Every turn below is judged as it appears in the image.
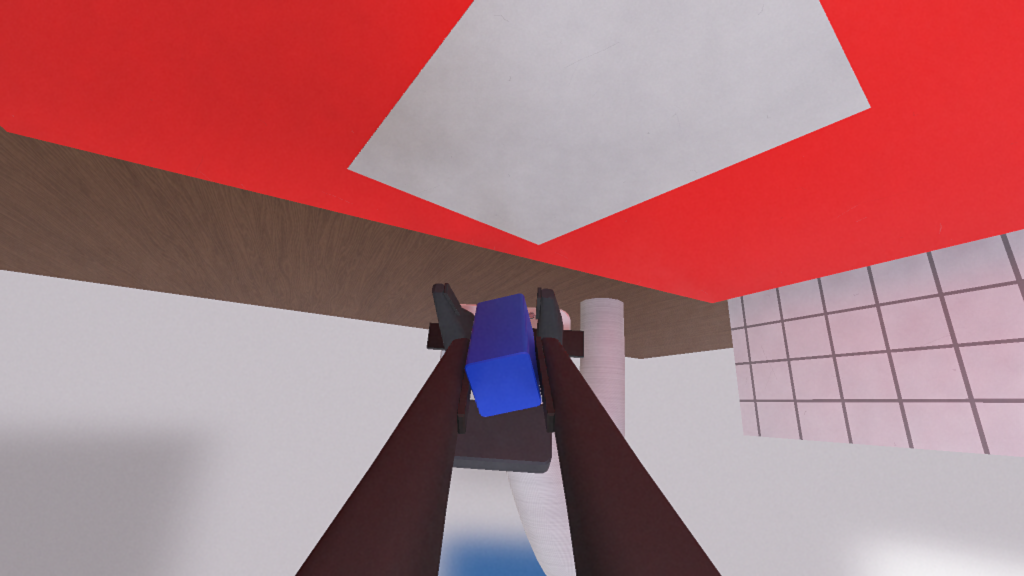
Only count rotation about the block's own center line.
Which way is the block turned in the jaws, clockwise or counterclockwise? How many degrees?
counterclockwise, 14°
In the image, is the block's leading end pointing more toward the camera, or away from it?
away
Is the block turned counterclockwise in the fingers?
yes
